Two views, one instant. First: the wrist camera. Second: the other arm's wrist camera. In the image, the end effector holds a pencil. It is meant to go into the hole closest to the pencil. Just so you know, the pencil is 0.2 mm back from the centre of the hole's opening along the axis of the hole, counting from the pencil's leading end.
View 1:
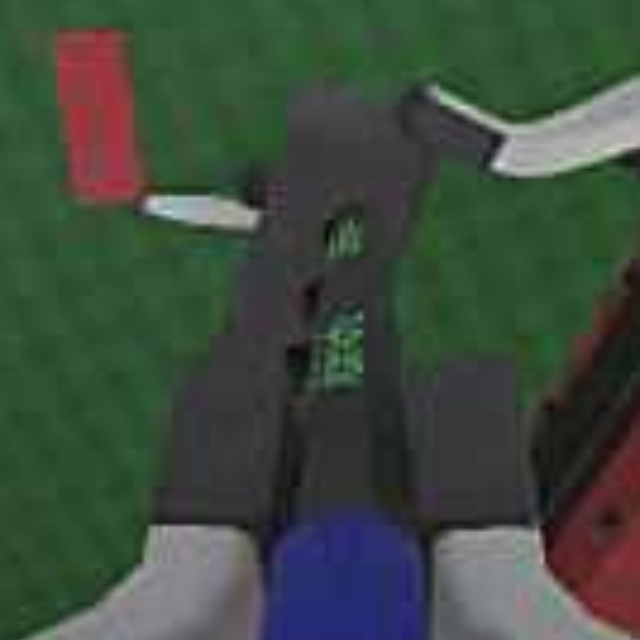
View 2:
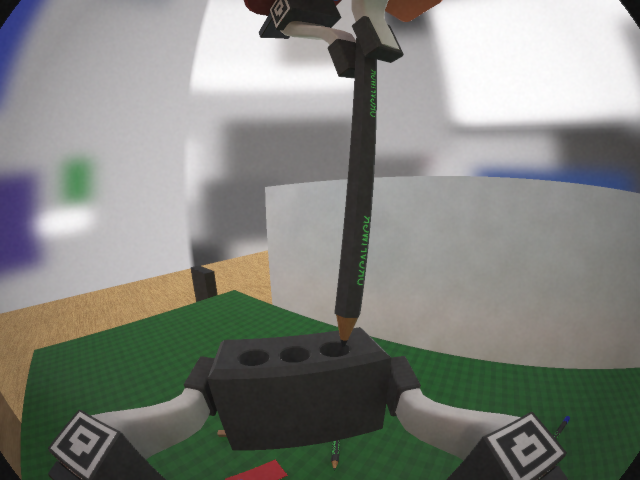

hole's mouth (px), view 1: (354, 236)
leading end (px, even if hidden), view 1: (359, 221)
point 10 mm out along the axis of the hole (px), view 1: (351, 257)
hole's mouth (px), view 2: (334, 348)
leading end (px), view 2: (343, 346)
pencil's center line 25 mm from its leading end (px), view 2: (352, 271)
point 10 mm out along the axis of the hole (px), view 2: (334, 320)
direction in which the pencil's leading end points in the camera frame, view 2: [-0.10, 1.00, 0.01]
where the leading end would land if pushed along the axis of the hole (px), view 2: (343, 347)
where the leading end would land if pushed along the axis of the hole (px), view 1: (359, 221)
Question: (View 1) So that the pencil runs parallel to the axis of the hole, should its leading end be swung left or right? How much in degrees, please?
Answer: 1 deg right
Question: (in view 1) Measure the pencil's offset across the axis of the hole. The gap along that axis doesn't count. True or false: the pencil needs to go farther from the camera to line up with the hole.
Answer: True
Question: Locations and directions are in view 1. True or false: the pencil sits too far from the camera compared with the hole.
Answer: False
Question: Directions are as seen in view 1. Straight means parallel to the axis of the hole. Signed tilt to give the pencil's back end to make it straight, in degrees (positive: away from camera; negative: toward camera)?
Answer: +8°
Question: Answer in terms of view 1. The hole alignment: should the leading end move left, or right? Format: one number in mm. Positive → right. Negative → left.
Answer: -0.4
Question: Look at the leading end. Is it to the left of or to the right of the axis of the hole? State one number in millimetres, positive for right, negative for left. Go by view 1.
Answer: +0.4
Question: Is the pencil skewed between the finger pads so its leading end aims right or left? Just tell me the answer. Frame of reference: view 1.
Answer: left
